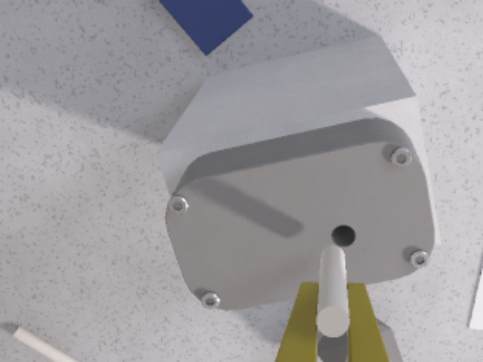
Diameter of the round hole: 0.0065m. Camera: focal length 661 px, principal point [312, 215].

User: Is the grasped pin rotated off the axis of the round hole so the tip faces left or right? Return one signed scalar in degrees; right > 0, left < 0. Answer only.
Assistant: 0

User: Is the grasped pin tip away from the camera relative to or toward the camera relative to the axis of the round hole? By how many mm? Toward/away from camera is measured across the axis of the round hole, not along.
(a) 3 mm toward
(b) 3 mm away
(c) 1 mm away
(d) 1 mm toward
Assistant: b

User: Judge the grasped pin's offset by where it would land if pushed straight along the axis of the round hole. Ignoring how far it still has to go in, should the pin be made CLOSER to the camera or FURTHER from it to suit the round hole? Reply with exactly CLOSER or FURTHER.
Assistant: CLOSER

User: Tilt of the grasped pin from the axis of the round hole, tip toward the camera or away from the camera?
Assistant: away

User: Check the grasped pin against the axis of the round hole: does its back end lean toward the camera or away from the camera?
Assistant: toward
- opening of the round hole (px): [343, 236]
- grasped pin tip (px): [332, 256]
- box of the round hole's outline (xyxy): [331, 225, 355, 247]
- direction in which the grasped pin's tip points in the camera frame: [0.03, -0.18, 0.98]
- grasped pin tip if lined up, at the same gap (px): [344, 246]
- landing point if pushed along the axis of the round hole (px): [332, 245]
